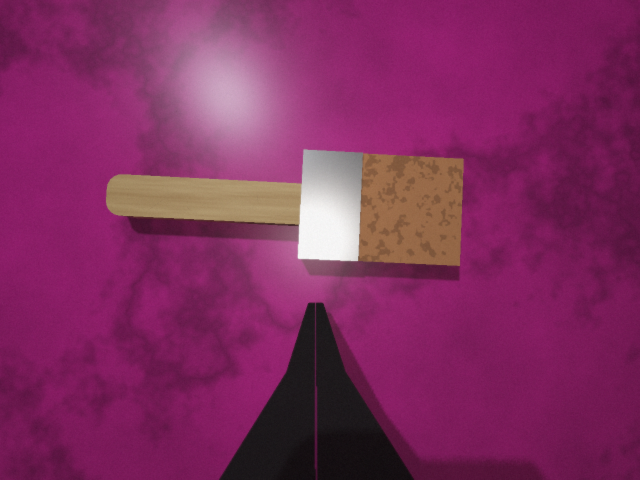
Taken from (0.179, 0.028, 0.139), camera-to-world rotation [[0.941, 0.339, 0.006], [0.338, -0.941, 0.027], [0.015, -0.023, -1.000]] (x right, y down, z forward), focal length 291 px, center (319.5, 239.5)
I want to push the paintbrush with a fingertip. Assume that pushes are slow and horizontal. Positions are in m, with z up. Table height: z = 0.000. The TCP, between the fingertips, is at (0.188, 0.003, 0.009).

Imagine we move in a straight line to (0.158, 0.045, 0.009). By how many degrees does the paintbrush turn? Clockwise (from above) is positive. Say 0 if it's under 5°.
24

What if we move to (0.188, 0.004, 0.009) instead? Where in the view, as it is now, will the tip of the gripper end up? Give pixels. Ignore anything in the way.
(316, 305)

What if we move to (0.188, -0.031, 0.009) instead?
(289, 379)
